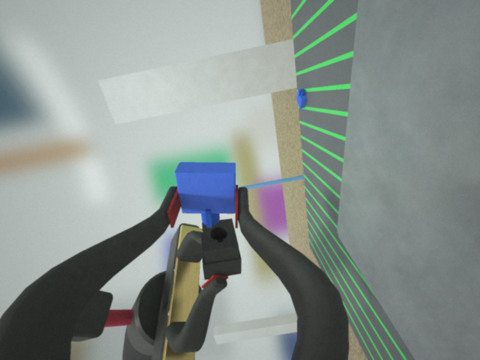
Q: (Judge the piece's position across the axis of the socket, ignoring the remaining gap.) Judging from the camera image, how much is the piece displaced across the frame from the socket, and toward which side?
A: 4.1 mm toward the left
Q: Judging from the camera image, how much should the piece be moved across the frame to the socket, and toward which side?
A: 4.1 mm toward the right
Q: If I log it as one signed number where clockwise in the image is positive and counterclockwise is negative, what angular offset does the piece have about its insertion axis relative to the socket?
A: 11°
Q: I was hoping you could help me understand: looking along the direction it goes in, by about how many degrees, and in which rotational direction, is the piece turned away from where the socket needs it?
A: 11° clockwise
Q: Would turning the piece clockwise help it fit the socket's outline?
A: No.
